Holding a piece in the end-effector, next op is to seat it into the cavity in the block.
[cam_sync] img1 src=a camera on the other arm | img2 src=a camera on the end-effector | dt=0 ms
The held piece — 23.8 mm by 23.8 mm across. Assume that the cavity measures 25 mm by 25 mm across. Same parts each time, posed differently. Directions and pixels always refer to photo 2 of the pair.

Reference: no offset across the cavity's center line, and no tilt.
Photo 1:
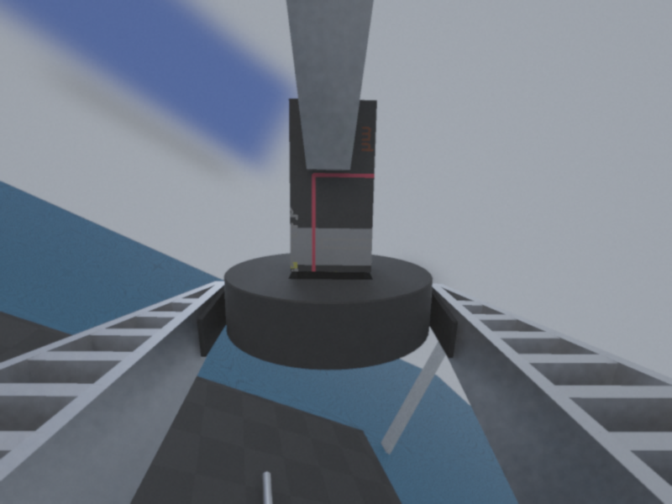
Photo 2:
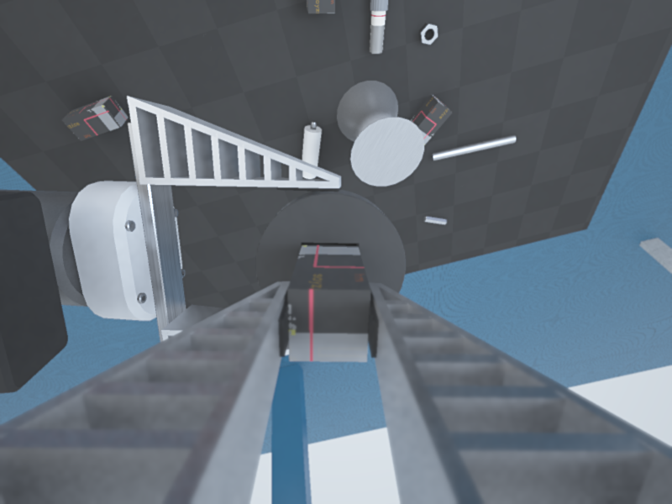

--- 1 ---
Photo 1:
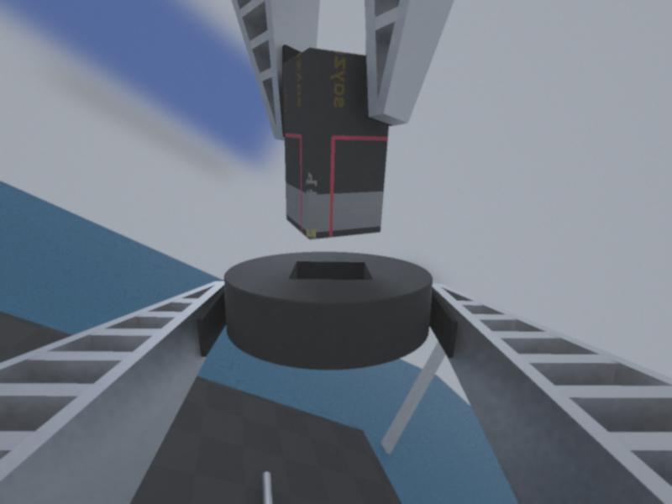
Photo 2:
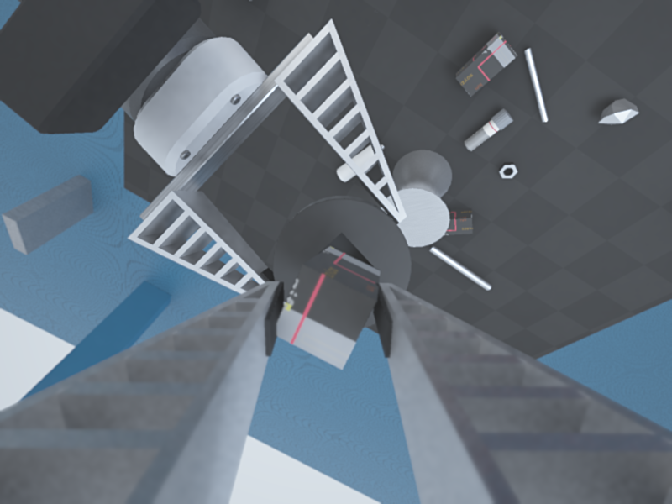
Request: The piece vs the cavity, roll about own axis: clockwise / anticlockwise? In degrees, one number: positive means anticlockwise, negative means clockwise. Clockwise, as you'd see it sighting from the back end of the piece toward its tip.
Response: 23
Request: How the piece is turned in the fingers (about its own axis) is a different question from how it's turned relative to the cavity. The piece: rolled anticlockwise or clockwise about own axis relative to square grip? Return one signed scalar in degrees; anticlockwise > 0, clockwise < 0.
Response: -24
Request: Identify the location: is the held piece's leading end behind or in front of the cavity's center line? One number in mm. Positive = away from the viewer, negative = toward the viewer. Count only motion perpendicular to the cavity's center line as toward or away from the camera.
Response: 1.7
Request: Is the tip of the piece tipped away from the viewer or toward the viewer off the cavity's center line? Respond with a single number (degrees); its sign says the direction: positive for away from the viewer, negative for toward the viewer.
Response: 7
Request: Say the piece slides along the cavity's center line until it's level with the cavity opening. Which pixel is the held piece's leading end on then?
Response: [343, 272]

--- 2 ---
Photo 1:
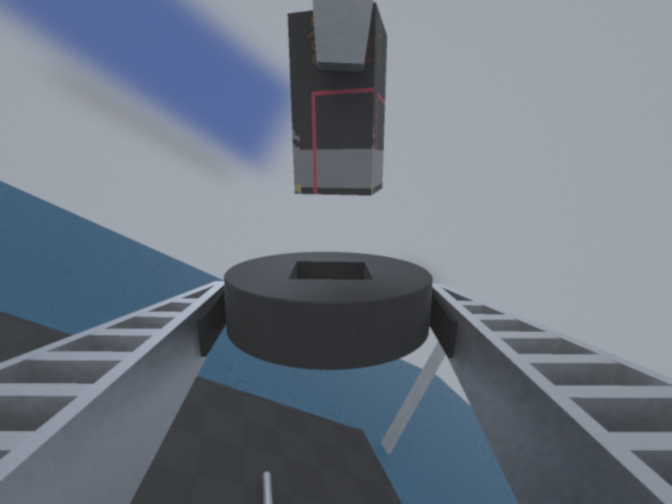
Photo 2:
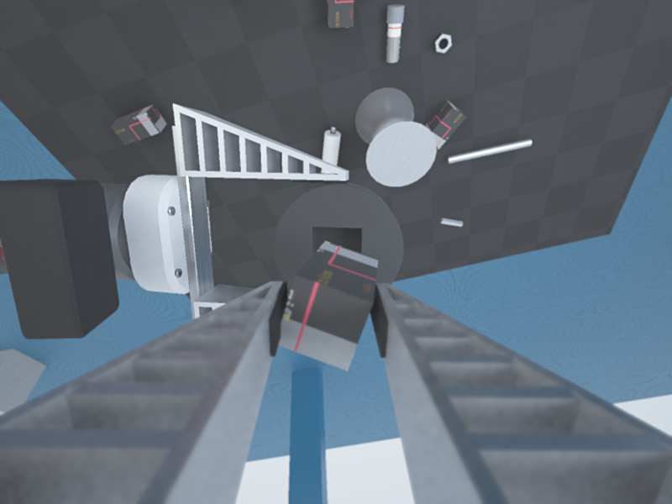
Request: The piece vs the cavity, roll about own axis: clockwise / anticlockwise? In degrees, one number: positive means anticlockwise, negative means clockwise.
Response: -16
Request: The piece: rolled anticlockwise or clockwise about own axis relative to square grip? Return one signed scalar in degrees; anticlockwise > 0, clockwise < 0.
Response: -16
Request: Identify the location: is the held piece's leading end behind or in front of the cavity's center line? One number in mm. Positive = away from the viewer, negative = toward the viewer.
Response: 2.7
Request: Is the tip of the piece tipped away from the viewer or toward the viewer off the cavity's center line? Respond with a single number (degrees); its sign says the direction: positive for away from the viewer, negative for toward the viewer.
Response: 1
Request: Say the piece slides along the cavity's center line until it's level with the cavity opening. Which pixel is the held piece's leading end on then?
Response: [345, 258]

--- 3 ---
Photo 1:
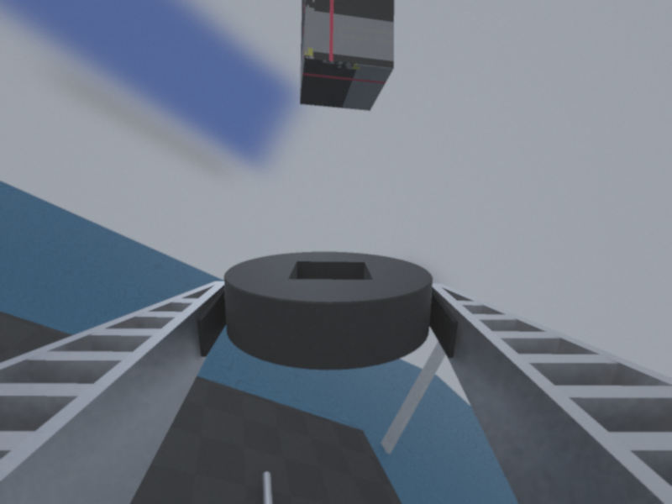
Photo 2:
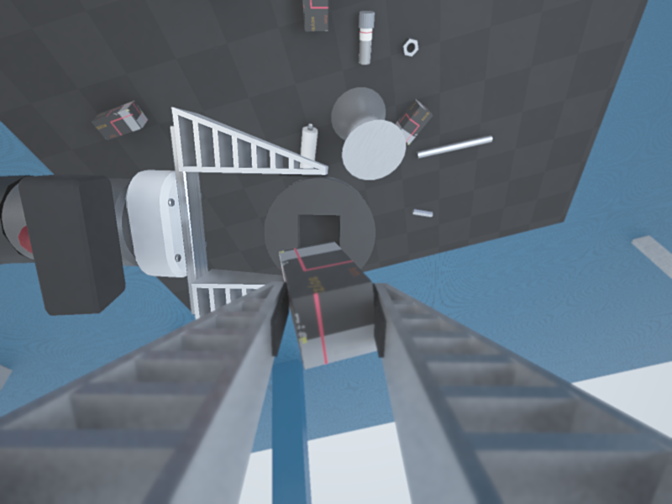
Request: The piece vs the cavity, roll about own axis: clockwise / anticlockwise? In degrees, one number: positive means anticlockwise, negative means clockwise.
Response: 8
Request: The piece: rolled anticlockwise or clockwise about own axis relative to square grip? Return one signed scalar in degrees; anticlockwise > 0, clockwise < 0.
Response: 8
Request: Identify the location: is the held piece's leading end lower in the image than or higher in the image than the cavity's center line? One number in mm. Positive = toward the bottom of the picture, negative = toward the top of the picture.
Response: 2.7
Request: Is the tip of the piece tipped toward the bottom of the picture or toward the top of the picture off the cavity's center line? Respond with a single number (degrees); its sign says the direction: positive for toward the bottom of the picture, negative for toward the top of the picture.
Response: 0
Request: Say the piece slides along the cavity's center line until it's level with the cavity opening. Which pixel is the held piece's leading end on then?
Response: [316, 240]

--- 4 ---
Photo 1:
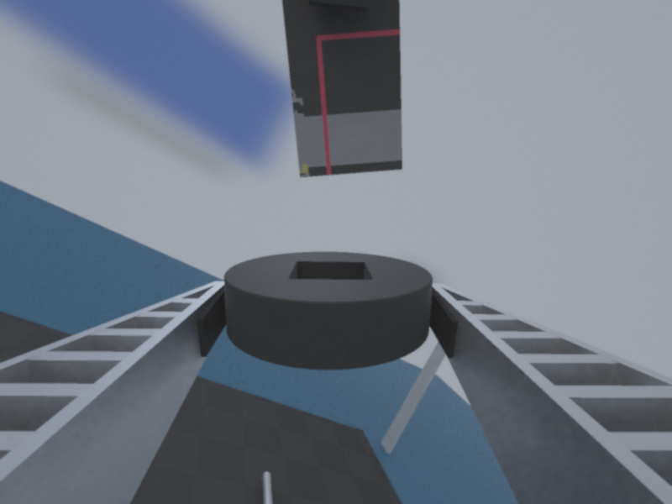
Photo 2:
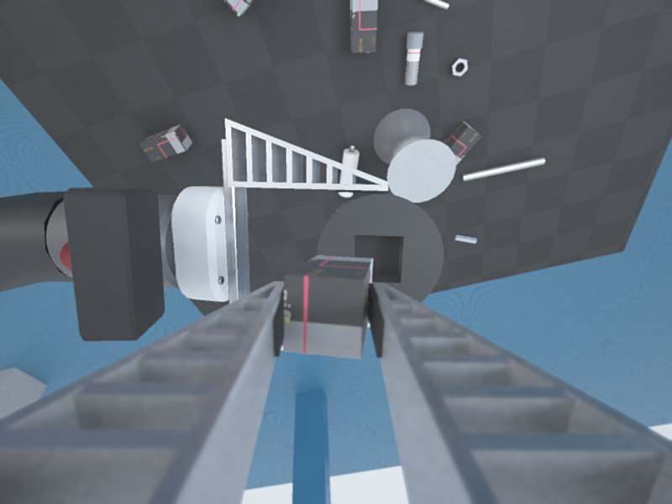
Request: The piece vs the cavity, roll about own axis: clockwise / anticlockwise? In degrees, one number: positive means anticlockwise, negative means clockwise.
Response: 0
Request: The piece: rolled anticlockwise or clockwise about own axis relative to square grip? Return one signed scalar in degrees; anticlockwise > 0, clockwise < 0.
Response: -1
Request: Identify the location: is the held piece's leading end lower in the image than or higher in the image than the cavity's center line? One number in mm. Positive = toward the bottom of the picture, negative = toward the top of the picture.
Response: 3.9
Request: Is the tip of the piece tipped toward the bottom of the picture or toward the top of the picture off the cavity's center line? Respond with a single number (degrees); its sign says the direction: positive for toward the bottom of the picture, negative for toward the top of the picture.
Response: 5
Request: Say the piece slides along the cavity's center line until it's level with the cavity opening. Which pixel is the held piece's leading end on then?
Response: [346, 265]
